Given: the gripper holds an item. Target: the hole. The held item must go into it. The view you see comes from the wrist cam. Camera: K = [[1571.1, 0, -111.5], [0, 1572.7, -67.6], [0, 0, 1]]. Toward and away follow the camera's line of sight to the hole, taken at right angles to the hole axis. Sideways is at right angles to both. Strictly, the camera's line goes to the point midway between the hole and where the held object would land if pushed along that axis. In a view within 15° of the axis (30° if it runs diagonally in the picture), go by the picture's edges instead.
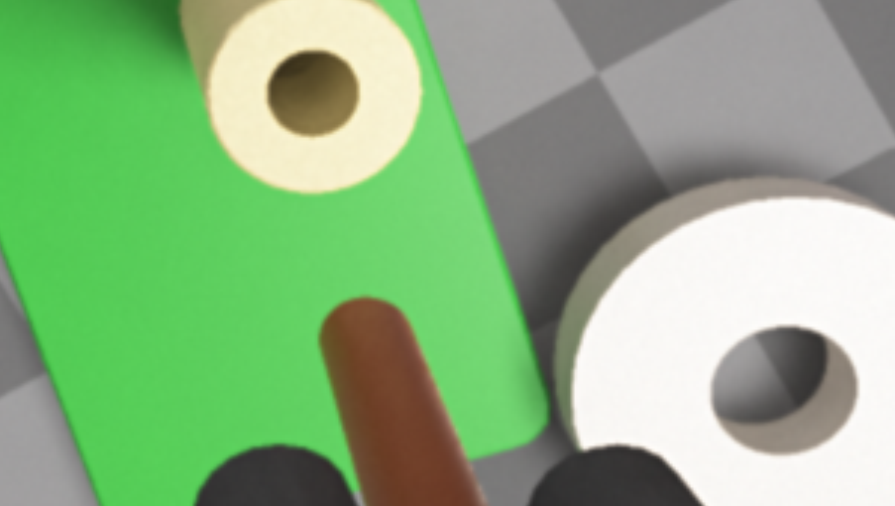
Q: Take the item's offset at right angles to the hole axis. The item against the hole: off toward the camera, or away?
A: away
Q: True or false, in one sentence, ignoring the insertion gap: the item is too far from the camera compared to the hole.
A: True, it is too far from the camera.
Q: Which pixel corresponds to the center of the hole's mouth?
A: (312, 93)
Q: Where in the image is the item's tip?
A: (365, 336)
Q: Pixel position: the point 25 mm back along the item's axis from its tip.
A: (416, 483)
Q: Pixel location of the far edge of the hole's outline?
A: (332, 133)
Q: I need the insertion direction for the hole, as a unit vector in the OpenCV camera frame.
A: [0.11, -0.19, 0.98]
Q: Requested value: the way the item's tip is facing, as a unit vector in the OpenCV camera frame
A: [0.14, -0.19, 0.97]
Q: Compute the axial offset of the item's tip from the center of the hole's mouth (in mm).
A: 30 mm
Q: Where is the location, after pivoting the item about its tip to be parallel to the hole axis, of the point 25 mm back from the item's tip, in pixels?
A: (428, 484)
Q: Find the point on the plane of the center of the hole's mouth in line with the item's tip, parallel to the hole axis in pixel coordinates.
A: (312, 213)
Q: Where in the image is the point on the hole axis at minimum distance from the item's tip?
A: (366, 192)
